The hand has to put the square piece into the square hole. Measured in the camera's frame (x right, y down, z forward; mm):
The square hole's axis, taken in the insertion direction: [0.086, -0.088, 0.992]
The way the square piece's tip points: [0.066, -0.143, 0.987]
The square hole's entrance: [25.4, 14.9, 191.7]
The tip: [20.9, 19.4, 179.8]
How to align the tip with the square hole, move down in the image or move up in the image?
Up
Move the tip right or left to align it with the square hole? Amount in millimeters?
3.5 mm right
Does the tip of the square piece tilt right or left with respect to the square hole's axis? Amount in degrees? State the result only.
1° left
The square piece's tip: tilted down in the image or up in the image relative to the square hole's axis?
Up
